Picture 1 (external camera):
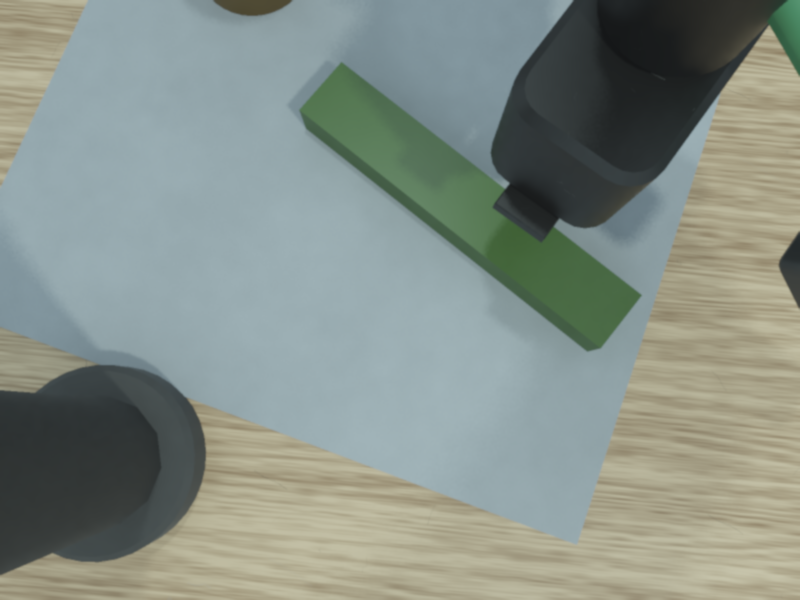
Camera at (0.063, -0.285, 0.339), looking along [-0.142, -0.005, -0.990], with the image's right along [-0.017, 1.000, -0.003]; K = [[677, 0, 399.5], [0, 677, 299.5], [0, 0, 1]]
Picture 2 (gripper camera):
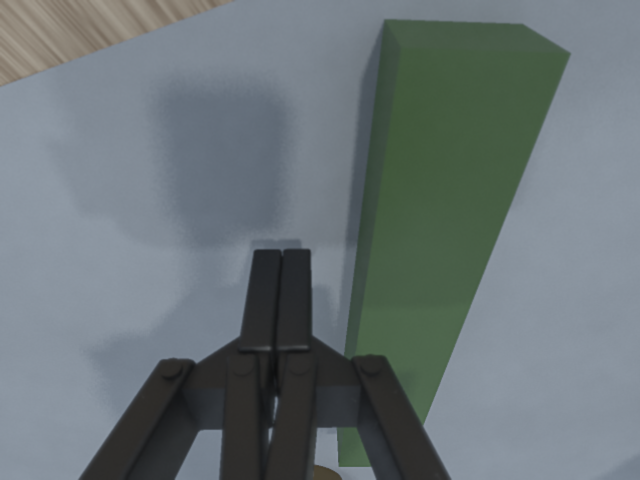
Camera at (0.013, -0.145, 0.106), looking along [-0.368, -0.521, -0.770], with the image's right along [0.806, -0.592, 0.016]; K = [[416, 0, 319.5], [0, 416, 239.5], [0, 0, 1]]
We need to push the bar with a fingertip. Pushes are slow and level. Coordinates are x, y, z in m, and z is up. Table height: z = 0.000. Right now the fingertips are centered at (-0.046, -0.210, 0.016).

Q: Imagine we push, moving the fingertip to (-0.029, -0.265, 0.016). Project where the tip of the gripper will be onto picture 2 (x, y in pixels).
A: (420, 342)

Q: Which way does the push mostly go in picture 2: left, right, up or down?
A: right

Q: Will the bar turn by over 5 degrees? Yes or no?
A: No

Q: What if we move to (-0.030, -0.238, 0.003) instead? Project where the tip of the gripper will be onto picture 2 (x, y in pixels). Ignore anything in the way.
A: (372, 275)
